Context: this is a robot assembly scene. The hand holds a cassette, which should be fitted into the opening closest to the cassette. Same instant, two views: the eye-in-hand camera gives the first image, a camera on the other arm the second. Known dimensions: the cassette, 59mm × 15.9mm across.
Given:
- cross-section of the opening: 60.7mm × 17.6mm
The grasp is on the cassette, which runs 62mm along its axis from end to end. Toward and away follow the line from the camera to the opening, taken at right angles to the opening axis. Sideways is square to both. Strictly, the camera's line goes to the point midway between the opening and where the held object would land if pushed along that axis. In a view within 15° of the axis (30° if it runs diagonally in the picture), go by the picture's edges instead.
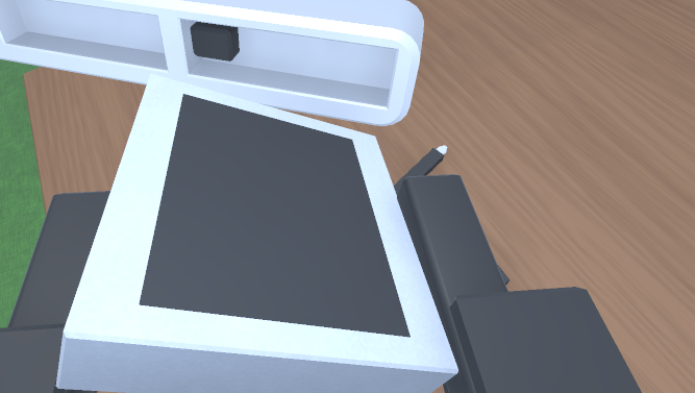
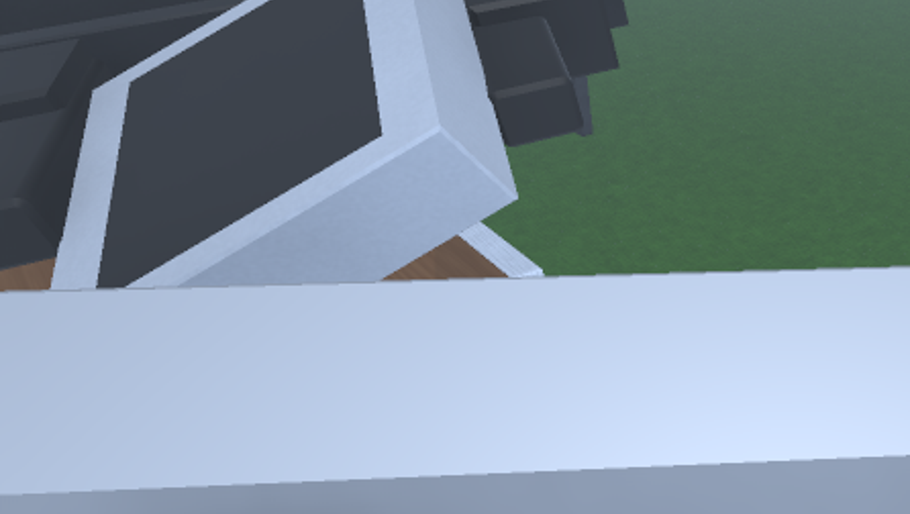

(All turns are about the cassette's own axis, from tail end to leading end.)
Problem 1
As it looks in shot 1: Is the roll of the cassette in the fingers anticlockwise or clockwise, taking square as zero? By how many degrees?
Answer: Clockwise, 21°
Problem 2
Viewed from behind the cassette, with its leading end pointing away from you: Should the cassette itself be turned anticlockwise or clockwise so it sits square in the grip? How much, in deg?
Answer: Anticlockwise, 21°
